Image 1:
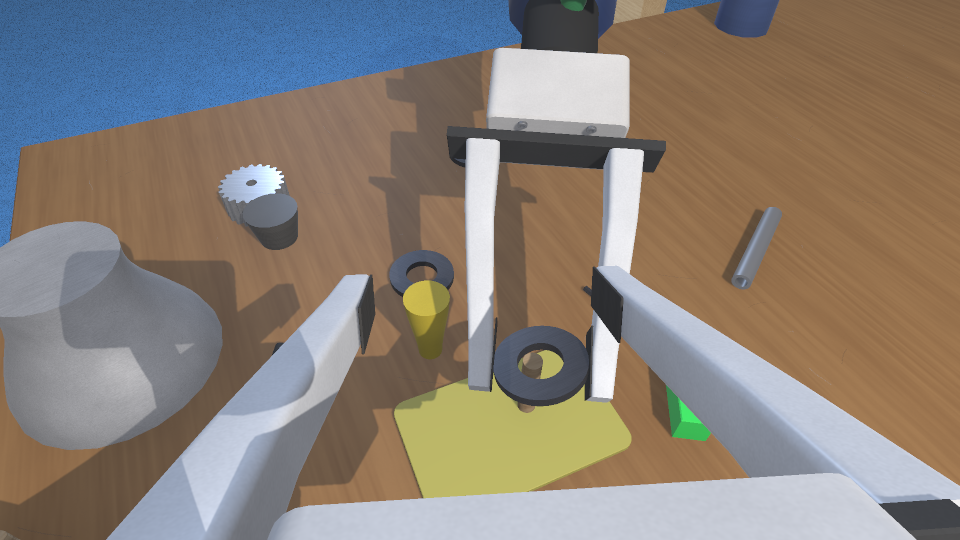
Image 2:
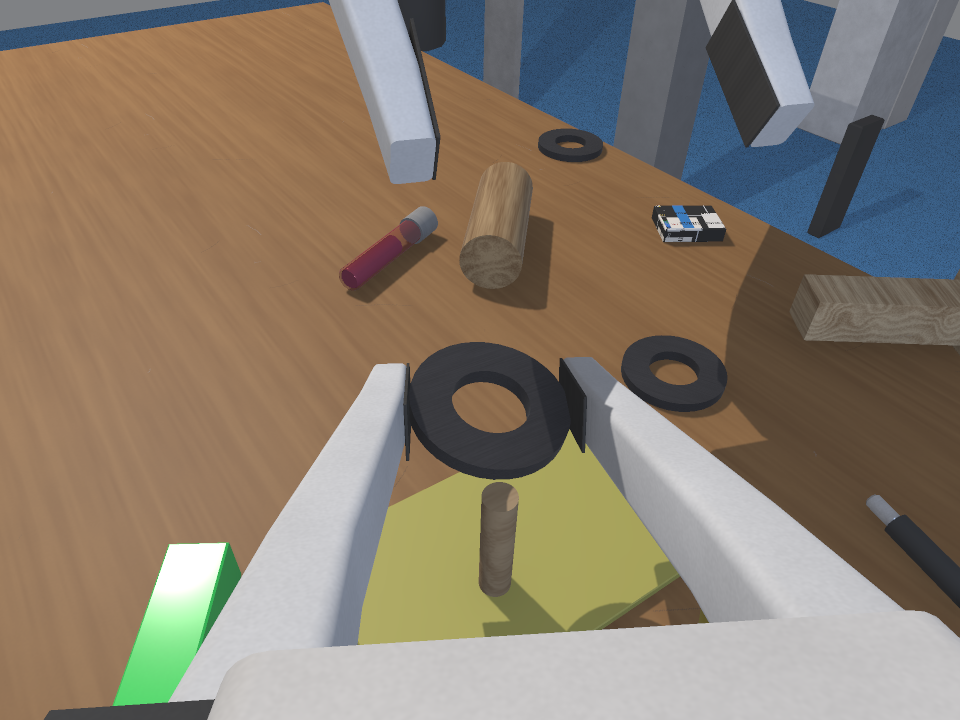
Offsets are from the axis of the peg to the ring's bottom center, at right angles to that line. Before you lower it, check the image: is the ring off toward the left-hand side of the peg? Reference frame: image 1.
No
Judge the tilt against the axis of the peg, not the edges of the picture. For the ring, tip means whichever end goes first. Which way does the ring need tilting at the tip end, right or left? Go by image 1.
Left
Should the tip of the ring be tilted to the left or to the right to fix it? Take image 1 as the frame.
The tip should be tilted to the left.
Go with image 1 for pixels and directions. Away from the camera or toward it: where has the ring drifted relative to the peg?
Toward it
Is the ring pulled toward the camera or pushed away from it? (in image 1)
pulled
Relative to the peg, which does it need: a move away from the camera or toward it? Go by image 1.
away
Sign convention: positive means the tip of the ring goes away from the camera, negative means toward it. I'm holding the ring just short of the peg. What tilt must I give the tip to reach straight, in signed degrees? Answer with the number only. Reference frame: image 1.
5
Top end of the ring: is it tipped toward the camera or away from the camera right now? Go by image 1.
away
